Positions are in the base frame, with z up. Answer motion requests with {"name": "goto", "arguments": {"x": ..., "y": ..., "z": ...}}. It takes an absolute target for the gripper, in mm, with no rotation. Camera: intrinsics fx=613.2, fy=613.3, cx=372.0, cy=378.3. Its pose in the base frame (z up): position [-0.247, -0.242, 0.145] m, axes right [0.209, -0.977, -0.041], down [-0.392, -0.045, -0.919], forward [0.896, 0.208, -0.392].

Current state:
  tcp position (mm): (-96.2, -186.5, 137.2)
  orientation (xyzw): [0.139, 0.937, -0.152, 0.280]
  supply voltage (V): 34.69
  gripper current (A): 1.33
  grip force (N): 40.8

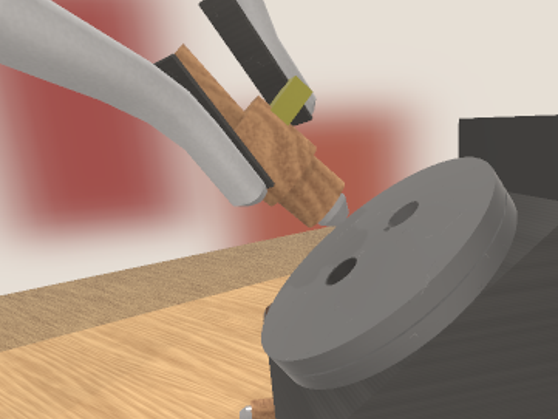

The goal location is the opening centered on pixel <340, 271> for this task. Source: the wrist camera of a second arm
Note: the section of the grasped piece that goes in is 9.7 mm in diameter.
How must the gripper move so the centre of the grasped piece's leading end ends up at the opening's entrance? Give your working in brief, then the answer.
Now at (-96.2, -186.5, 137.2)
Move by (2.6, 2.0, -14.2)
x: -96.2 + 2.6 = -93.6
y: -186.5 + 2.0 = -184.5
z: 137.2 - 14.2 = 123.0
So: {"name": "goto", "arguments": {"x": -93.6, "y": -184.5, "z": 123.0}}
